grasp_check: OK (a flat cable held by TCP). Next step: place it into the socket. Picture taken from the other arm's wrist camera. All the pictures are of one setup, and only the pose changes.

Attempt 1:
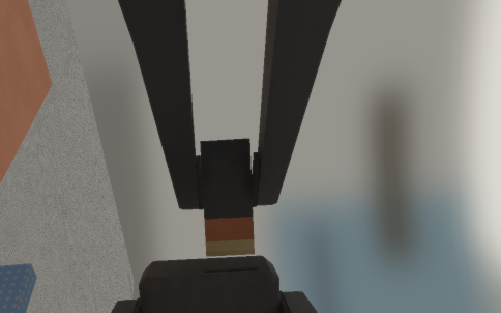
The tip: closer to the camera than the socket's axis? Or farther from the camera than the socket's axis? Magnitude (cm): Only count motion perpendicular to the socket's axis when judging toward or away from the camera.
farther, 0.58 cm
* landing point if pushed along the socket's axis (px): [230, 262]
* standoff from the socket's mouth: 0.21 cm

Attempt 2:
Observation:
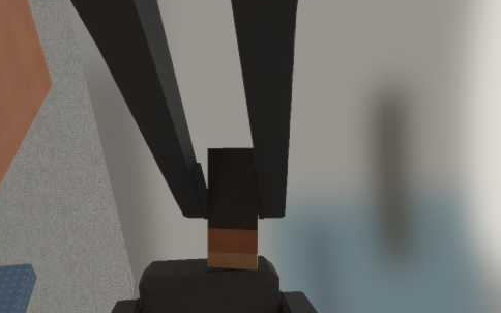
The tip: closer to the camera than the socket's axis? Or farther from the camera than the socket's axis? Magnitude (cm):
farther, 0.04 cm
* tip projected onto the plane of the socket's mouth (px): [232, 269]
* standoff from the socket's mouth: 0.04 cm

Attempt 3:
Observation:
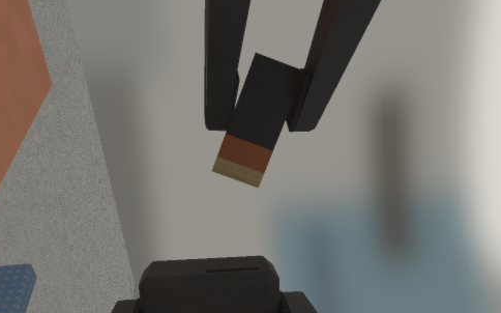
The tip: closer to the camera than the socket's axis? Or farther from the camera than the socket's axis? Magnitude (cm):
farther, 0.72 cm
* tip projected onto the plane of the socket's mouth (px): [238, 260]
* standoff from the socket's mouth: 2.19 cm

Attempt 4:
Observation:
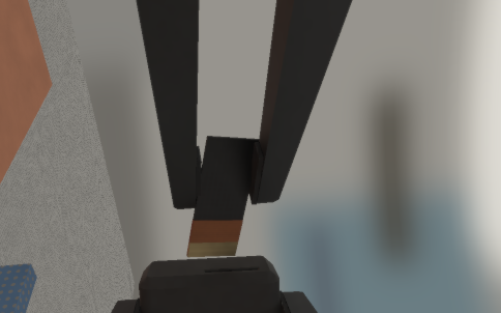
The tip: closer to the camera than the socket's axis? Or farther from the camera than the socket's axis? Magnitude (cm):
closer, 0.16 cm
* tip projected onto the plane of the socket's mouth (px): [212, 272]
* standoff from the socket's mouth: 0.45 cm

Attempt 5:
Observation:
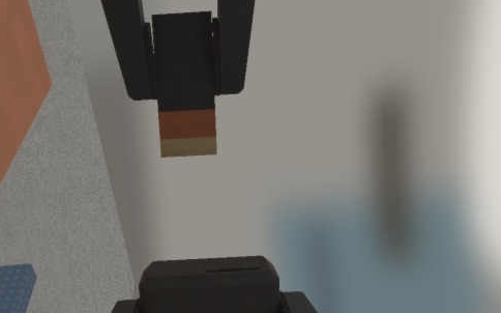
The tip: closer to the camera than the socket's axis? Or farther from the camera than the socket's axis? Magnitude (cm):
closer, 0.49 cm
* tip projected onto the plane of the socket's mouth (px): [196, 277]
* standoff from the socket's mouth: 2.96 cm

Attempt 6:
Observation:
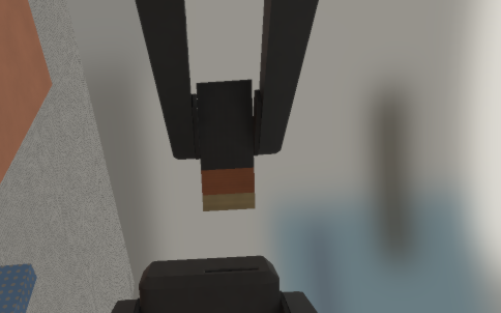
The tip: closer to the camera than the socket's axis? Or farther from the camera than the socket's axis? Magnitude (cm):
0.00 cm
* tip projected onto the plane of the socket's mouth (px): [231, 269]
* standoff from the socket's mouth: 1.56 cm

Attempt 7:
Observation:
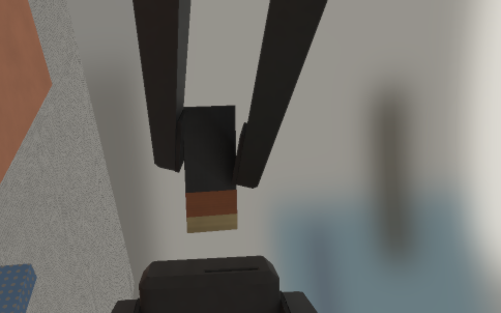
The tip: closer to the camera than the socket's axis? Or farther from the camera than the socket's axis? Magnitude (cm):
farther, 0.03 cm
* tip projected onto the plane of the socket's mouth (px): [214, 270]
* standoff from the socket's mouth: 1.03 cm

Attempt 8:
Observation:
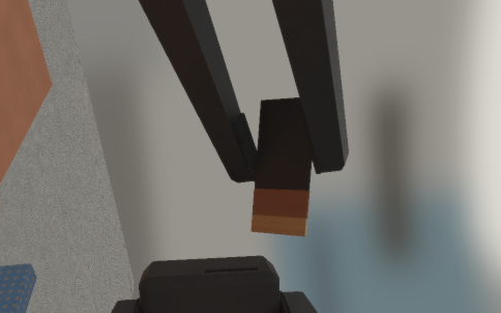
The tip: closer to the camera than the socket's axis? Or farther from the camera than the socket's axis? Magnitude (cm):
closer, 0.93 cm
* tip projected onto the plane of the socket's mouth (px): [278, 282]
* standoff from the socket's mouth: 1.15 cm
